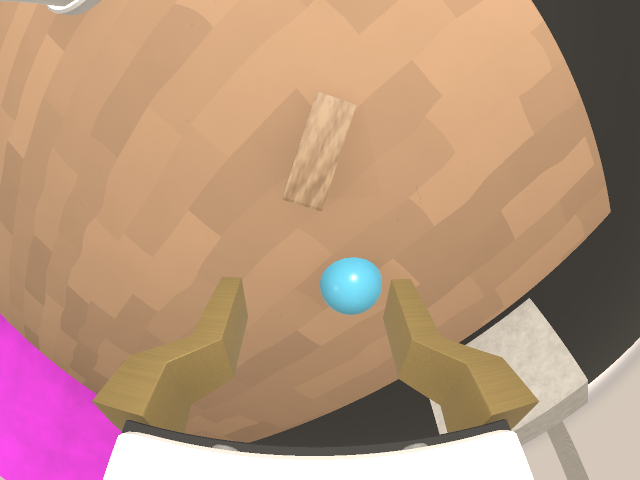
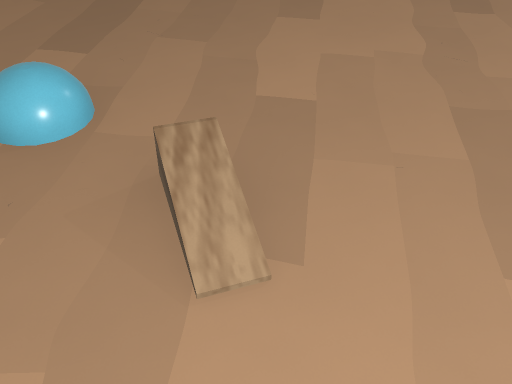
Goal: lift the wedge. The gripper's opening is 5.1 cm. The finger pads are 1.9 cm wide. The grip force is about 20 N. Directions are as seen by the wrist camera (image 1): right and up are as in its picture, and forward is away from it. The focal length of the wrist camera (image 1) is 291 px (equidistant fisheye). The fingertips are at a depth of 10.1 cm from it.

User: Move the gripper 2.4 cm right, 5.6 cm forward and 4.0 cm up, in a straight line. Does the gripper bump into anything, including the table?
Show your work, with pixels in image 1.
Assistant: Path of the gripper's tip: (316, 300) to (361, 205)
Height above the table: 13.6 cm to 6.8 cm
Nothing is in the way.
Answer: No

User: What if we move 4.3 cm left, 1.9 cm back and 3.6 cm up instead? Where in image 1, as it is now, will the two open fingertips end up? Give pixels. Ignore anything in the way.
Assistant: (114, 196) and (254, 192)

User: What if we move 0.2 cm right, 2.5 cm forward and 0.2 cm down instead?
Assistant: (263, 292) and (378, 293)

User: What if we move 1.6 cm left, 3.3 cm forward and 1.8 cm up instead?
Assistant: (229, 246) and (337, 248)

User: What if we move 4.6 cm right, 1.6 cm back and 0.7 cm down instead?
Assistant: (383, 331) and (514, 319)
